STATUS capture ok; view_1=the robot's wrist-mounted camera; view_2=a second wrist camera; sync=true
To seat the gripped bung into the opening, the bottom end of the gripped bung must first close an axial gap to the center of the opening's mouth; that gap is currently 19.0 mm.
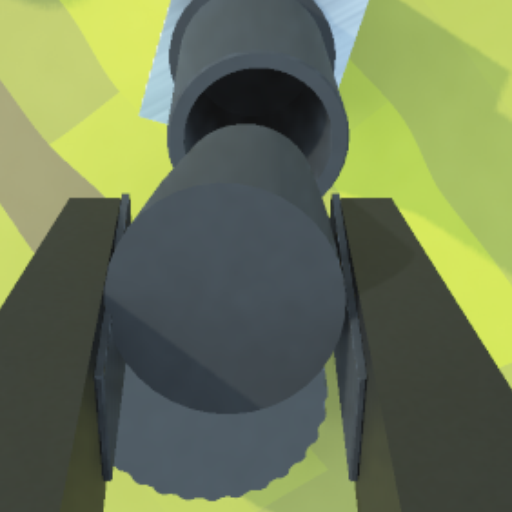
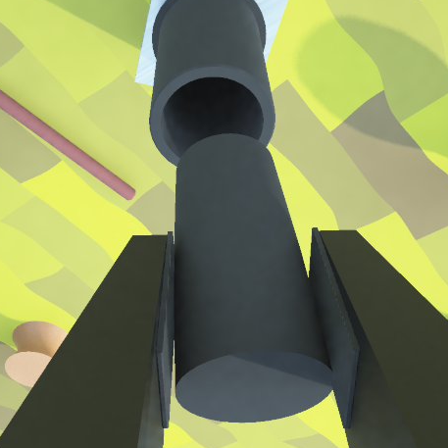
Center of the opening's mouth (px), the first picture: [258, 139]
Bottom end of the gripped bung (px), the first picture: [245, 193]
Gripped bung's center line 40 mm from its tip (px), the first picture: [227, 286]
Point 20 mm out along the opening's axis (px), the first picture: [261, 190]
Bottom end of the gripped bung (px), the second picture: [224, 171]
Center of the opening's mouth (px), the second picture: [211, 124]
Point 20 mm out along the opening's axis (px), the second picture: [213, 178]
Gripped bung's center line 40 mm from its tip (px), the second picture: [250, 362]
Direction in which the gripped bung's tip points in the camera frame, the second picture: [-0.02, -0.76, 0.65]
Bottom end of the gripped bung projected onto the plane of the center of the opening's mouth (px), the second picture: [221, 120]
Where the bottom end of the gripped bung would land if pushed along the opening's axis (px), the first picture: [243, 144]
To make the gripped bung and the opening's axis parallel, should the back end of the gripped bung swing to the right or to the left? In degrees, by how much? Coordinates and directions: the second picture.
Left, 3°
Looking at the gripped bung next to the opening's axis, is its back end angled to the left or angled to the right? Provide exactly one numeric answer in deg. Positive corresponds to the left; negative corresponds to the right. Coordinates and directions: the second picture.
-3
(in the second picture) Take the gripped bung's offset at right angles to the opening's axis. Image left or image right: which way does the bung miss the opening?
Image right
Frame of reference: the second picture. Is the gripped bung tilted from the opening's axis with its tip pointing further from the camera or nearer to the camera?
Nearer
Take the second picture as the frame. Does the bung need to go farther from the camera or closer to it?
Farther from the camera, by 0.7 mm.
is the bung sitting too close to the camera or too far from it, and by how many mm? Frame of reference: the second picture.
too close to the camera, 0.7 mm
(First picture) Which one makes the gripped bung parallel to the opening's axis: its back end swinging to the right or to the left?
Right
